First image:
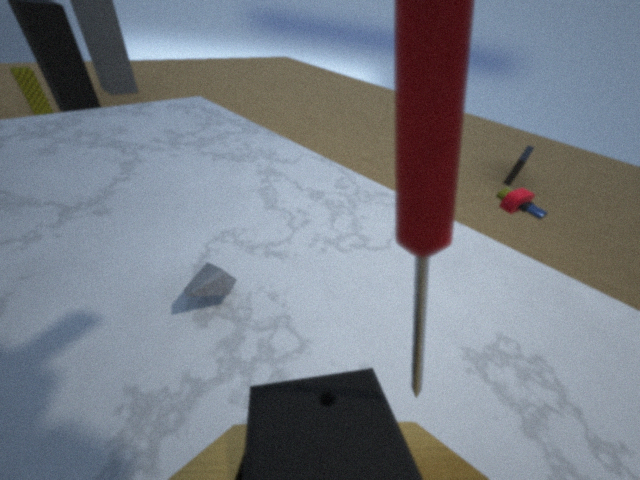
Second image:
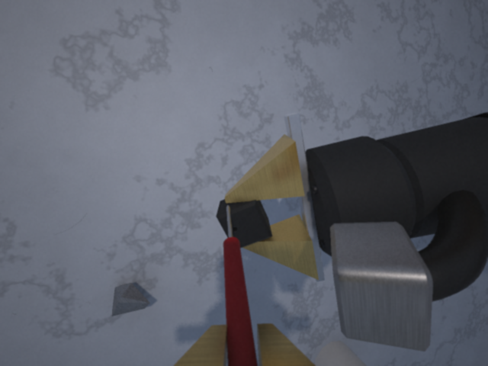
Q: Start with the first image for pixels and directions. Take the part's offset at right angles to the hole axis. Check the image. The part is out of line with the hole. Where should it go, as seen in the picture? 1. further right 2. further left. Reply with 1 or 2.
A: 2
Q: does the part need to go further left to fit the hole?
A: yes
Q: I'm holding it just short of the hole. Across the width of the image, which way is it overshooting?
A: To the right.
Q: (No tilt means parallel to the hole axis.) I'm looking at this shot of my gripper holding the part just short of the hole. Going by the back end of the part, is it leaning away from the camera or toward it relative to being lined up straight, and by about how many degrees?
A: Toward the camera, 7°
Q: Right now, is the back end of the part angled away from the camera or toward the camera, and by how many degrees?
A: Toward the camera, 7 degrees
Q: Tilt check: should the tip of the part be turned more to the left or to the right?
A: left
